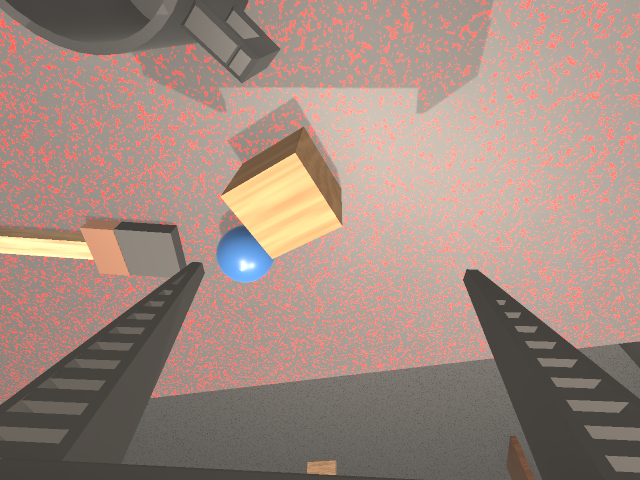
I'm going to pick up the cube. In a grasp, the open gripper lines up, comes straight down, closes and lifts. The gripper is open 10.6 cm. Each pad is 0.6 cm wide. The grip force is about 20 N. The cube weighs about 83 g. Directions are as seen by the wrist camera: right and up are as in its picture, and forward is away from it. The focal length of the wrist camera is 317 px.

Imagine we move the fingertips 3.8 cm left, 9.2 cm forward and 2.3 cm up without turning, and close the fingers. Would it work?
No.

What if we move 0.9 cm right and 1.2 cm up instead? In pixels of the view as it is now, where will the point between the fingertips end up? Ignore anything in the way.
[353, 241]

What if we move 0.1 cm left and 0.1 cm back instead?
[330, 271]
